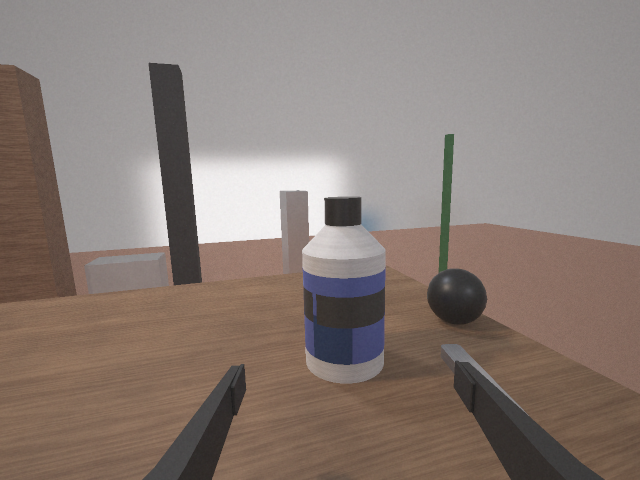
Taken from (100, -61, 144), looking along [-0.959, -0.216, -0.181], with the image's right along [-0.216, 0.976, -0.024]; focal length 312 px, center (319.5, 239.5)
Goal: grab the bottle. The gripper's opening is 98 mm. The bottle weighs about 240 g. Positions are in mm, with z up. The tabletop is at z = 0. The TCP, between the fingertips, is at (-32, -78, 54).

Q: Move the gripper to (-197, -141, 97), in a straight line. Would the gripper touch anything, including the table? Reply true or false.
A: true

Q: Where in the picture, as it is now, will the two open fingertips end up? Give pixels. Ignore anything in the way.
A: (257, 232) and (356, 229)

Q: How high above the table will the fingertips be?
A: 97 mm

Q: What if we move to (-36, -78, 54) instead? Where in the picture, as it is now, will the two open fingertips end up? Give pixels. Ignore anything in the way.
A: (249, 371) and (452, 368)

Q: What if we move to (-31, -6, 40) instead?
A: (401, 427) and (634, 424)

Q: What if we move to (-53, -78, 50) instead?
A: (263, 360) and (445, 357)

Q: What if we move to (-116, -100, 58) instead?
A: (267, 300) and (399, 298)
